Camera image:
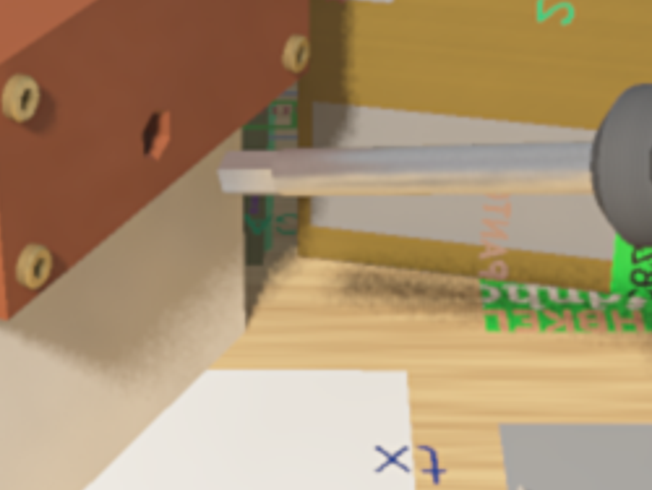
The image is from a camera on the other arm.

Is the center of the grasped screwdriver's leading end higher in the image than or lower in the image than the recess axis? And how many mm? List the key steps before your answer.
Tip at [230, 173], recess at [156, 134]
Gap along the axis ≈ 12.3 mm
Pushed straight in, it lands at [153, 153]
Its miss has a component of 19.1 px toward the bottom of the picture
Scale that way ≈ 7.22 px/mm
Offset = 19.1 / 7.22 = 2.6 mm
Final answer: 2.6 mm lower
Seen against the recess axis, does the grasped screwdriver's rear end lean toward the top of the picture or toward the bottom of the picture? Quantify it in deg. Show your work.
Tip at [230, 173]
50 mm back along its center line: [542, 168]
If it were straight, that would be at [574, 262]
The difference has a component of 81.7 px toward the top of the picture
At about 8.14 px/mm, that's 81.7 / 8.14 = 10.0 mm
Its rear end leans asin(10.0 / 50) = 12° that way, so its tip points toward the bottom of the picture
Final answer: 12° up
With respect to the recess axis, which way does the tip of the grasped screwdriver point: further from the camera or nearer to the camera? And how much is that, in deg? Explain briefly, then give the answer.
If it were straight, the grasped screwdriver would be seen about 64° from end-on
It's seen about 49° from end-on
Its rear end leans 64 - 49 = 15° nearer to the camera, so its tip points further from the camera
Final answer: 15° further
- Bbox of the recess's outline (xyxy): [145, 113, 167, 155]
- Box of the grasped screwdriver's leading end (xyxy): [215, 152, 244, 194]
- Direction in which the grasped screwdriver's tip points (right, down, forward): [-0.76, -0.03, 0.65]
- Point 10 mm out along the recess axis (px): [218, 150]
